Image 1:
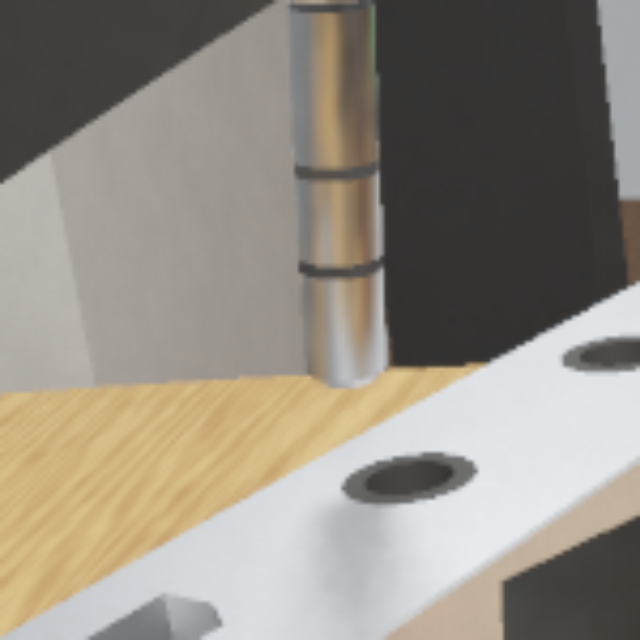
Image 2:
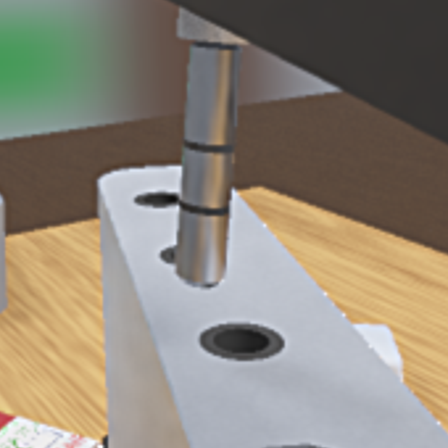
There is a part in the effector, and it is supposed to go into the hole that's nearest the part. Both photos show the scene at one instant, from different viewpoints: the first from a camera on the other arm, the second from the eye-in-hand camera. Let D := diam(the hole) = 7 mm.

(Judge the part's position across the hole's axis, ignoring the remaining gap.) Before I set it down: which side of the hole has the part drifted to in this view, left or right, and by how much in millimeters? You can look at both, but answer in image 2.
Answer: Left, 4.9 millimeters
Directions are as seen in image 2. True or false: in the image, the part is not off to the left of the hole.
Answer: False
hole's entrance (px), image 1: (409, 478)
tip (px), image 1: (345, 378)
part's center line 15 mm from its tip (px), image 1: (337, 190)
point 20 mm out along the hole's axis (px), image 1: (372, 227)
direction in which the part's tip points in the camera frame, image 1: [0.01, 0.90, 0.44]
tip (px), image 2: (199, 281)
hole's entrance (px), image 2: (241, 341)
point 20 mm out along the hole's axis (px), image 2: (235, 180)
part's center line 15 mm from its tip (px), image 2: (208, 160)
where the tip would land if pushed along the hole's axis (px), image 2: (201, 343)
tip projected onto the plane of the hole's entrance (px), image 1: (360, 470)
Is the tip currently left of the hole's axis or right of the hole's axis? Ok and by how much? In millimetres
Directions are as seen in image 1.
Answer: 3.7 mm left
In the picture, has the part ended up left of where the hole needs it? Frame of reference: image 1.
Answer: Yes
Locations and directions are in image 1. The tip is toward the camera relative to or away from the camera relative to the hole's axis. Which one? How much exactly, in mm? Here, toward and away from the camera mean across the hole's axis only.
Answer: 3.4 mm away
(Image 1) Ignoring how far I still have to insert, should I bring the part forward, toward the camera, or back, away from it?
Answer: I should bring it forward.
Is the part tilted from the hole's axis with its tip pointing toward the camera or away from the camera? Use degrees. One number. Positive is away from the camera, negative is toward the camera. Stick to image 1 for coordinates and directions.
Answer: 3
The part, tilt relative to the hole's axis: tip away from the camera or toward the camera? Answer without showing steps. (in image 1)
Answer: away
